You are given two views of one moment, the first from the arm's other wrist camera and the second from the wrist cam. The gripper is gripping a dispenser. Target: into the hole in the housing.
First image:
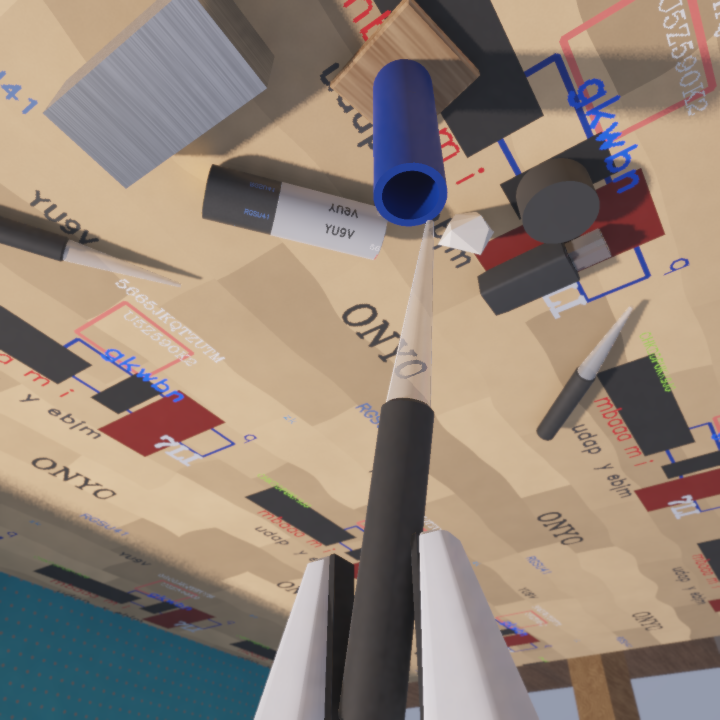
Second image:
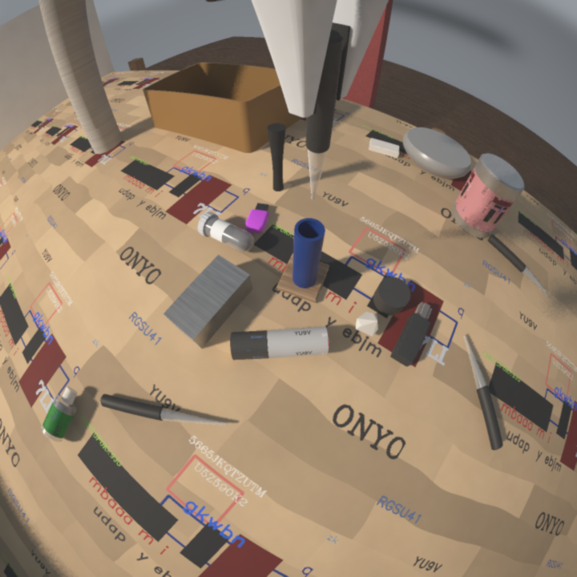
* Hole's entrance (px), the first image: (410, 196)
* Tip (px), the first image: (430, 222)
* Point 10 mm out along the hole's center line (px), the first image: (412, 218)
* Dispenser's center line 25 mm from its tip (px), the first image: (419, 309)
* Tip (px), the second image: (313, 198)
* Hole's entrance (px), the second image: (309, 229)
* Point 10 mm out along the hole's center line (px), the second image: (310, 218)
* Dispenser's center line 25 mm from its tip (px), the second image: (315, 175)
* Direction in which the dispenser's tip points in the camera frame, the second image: [0.05, 0.20, 0.98]
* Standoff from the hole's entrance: 20.6 mm
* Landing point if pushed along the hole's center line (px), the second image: (310, 221)
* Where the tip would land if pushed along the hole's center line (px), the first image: (425, 175)

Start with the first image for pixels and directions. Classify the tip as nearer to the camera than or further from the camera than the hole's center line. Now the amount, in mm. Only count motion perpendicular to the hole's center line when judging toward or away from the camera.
Nearer, 5.8 mm

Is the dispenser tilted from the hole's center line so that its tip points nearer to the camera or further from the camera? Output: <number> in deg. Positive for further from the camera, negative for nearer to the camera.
-13

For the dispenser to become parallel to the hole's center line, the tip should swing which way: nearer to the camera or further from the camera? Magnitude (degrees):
Further, 13°

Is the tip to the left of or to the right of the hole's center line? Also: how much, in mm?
Right, 4.4 mm

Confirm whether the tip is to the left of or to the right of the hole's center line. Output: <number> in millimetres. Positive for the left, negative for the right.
-4.4

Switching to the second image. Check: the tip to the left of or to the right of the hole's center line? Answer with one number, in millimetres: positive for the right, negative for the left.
0.1
